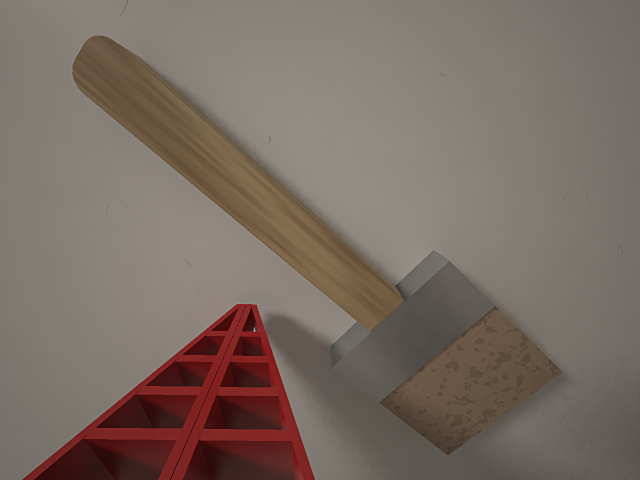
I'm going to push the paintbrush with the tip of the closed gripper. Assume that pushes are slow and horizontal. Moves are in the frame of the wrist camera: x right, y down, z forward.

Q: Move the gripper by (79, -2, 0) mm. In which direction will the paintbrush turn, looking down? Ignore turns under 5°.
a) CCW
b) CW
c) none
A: c

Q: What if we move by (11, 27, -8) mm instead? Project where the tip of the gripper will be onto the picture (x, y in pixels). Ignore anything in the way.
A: (272, 393)

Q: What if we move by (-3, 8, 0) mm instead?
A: (239, 333)
